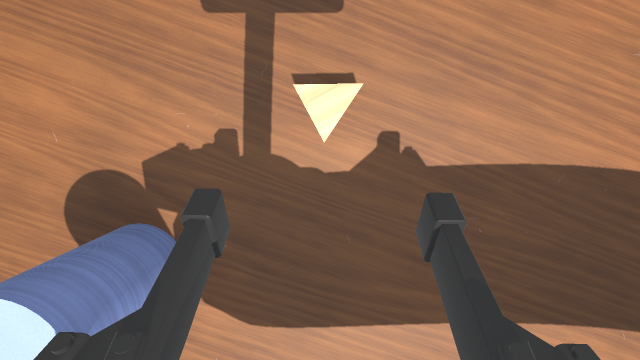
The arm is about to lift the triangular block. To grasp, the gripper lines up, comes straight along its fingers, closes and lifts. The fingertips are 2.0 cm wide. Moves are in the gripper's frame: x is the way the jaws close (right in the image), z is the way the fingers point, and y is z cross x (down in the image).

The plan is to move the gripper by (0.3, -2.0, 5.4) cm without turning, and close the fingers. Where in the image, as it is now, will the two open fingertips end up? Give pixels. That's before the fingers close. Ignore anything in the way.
(252, 106) and (410, 108)

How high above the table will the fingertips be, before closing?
2.0 cm

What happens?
It slips out of the fingers as they lift.

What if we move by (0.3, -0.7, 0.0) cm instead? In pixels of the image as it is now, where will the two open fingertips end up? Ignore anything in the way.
(230, 197) and (430, 201)

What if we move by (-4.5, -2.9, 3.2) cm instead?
(127, 105) and (309, 108)
